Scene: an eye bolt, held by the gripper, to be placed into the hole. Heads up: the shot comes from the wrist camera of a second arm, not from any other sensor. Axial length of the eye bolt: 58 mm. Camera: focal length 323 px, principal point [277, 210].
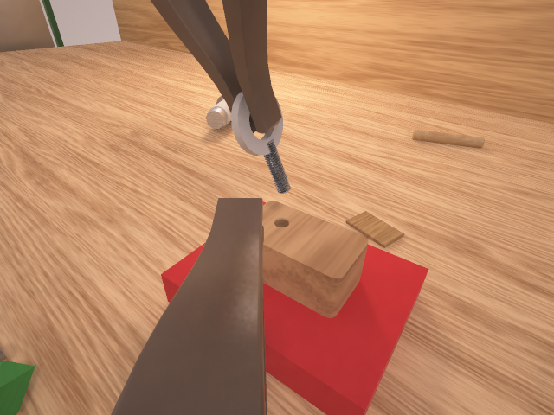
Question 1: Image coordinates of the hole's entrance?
[281, 222]

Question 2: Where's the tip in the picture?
[284, 190]

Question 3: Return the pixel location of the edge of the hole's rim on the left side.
[274, 222]

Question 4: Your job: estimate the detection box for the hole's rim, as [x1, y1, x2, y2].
[274, 218, 289, 226]

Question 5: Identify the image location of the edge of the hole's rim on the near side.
[281, 226]

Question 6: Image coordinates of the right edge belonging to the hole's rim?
[289, 222]

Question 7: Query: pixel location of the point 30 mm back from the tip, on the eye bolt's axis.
[266, 142]

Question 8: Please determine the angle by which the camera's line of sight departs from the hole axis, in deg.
53.5°

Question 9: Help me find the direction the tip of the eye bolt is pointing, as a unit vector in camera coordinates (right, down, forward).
[0.32, 0.79, 0.52]

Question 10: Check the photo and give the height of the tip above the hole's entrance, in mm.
21.5 mm

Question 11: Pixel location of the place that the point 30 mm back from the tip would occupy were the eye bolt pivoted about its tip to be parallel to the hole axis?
[286, 139]

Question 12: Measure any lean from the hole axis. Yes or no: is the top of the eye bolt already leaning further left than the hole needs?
yes

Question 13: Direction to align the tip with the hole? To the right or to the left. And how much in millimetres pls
Left, 0.9 mm

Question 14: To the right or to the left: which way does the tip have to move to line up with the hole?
Left

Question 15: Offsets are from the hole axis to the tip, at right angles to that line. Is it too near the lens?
No

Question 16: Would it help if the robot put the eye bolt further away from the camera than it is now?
No

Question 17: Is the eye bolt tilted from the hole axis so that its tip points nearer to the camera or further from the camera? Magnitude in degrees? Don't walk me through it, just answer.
Nearer, 0.5°
